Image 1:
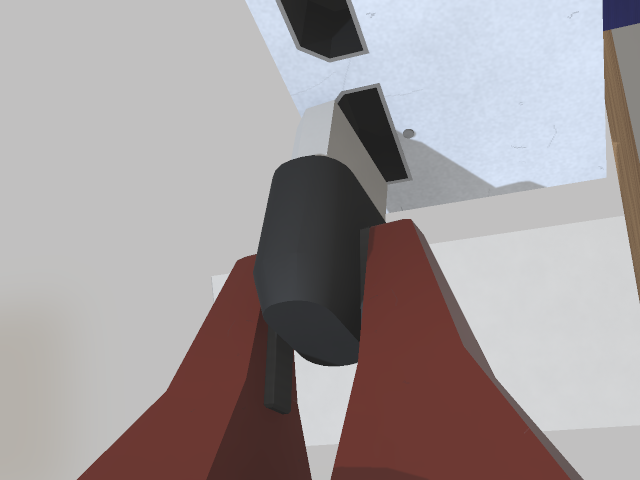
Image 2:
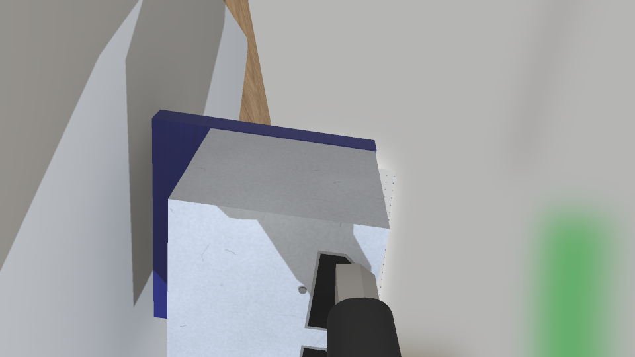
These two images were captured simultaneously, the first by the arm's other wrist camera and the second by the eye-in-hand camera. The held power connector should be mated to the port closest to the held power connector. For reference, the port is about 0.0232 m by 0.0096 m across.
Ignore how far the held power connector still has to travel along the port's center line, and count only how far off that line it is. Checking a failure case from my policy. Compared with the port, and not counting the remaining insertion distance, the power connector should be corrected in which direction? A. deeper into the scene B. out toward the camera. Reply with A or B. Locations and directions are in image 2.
B

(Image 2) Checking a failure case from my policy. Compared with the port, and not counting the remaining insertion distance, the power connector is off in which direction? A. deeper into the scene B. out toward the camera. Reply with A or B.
A

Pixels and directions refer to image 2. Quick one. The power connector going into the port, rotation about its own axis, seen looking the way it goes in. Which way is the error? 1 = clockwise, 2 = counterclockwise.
2

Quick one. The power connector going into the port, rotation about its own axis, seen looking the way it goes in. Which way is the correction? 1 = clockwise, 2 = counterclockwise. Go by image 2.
1

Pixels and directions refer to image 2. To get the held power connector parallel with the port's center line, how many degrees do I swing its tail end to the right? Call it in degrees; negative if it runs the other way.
-2.1

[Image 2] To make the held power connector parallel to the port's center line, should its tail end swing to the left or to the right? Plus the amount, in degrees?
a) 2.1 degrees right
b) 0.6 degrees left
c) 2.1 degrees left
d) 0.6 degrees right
c

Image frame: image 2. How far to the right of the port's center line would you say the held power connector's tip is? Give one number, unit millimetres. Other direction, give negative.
5.2
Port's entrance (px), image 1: (368, 140)
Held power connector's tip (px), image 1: (340, 150)
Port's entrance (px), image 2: (333, 293)
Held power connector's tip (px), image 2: (354, 300)
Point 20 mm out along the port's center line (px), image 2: (333, 355)
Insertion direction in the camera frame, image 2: [0.03, -0.45, 0.89]
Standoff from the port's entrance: 1.4 mm
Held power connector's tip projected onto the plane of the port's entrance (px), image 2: (354, 297)
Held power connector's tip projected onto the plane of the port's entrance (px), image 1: (340, 145)
